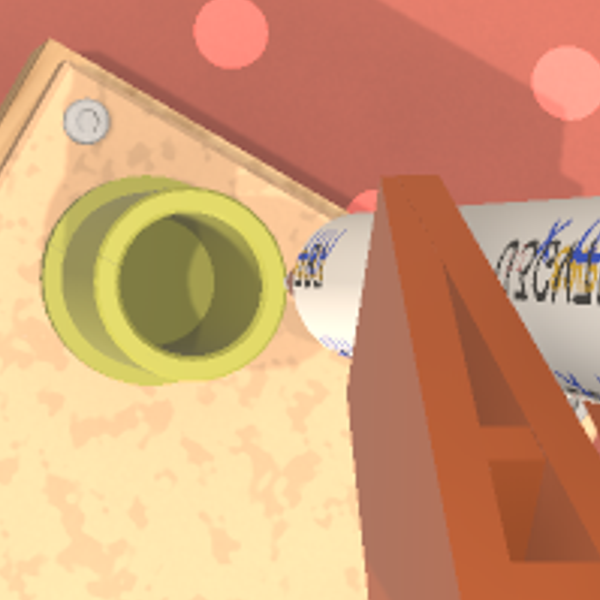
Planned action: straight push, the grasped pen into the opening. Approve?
Yes. It's lined up and straight, so push it straight in.
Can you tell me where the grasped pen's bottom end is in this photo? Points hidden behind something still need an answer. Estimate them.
(289, 282)
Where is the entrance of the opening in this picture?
(191, 283)
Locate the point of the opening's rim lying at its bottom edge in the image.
(193, 356)
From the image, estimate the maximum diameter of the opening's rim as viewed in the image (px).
145 px
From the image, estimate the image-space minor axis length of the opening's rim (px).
140 px
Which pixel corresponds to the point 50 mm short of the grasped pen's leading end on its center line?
(494, 293)
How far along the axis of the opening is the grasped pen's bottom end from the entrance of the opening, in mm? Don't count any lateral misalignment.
Can't tell exactly when looking along the axis: probably 22 to 46 mm. A look from the side would help.
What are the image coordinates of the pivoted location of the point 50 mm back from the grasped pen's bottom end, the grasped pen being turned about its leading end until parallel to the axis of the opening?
(493, 295)
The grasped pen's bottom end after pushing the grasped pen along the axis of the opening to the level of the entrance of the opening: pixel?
(191, 275)
